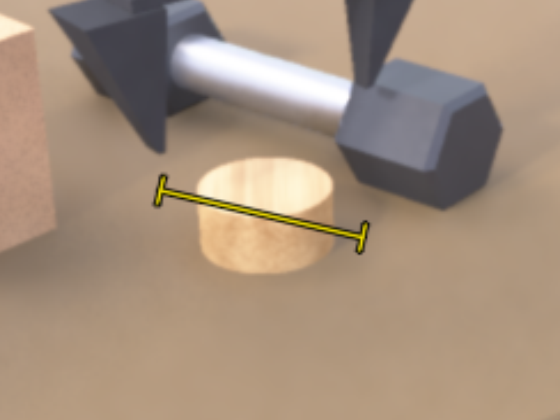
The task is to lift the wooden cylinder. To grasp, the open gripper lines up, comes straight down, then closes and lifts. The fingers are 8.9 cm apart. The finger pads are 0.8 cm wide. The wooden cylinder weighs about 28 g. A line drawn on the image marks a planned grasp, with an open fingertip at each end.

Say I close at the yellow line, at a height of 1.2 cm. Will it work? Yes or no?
Yes
